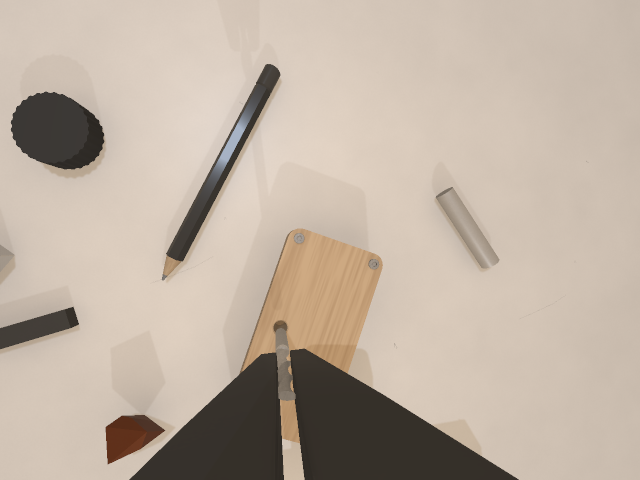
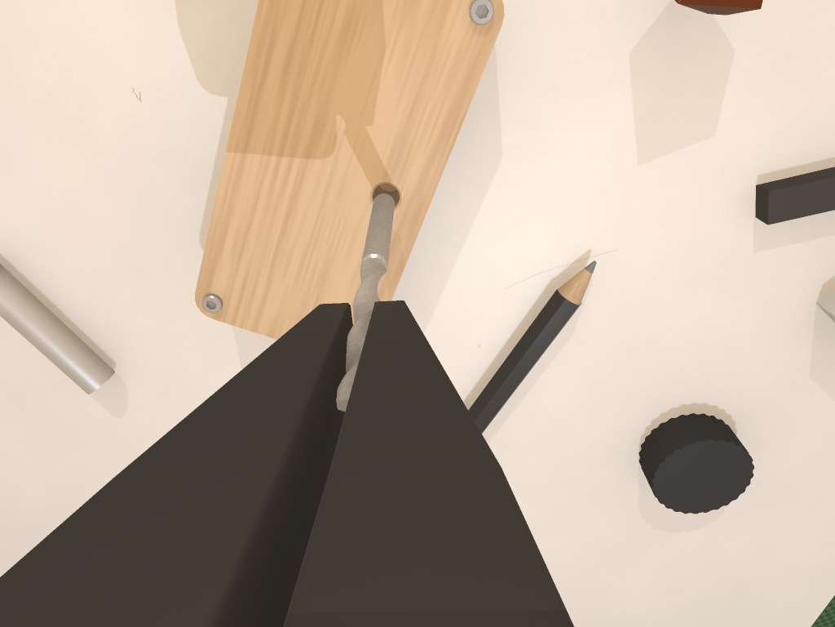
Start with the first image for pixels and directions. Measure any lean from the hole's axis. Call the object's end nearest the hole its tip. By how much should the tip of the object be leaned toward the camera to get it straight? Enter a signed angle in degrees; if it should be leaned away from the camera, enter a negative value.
5.0°
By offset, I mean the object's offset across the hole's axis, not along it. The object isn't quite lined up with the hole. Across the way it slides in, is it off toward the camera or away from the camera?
away
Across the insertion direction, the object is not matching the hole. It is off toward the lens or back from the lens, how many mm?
Back from the lens, 1 mm.
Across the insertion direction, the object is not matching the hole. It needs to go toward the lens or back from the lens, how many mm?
Toward the lens, 1 mm.
